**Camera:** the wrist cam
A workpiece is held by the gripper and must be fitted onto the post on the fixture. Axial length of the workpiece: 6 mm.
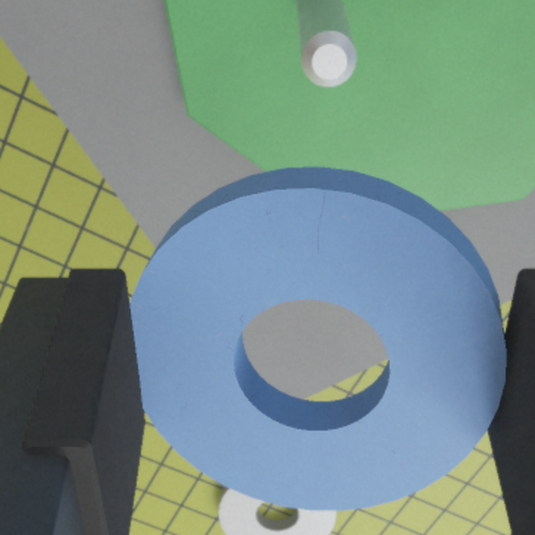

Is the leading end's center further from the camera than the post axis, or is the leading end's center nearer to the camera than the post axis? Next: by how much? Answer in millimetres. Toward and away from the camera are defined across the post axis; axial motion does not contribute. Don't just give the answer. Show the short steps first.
Leading end at (316, 340), post at (329, 62)
Gap along the axis ≈ 89.8 mm
Pushed straight on, it lands at (299, 102)
Its miss has a component of 35.5 px further from the camera
Scale that way ≈ 5.14 px/mm
Offset = 35.5 / 5.14 = 6.9 mm
Answer: Further, 6.9 mm

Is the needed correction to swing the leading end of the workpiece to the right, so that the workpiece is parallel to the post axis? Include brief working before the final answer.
Leading end at (316, 340)
10 mm back along its center line: (307, 387)
If it were straight, that would be at (319, 387)
The difference has a component of 12.5 px to the left
At about 9.03 px/mm, that's 12.5 / 9.03 = 1.4 mm
Its rear end leans asin(1.4 / 10) = 8° that way, so its leading end points to the right
Answer: No
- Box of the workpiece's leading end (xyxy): [139, 166, 502, 479]
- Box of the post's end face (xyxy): [312, 44, 346, 79]
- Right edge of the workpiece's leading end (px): (502, 330)
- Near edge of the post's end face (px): (327, 44)
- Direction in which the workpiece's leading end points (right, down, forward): [0.14, -0.57, 0.81]
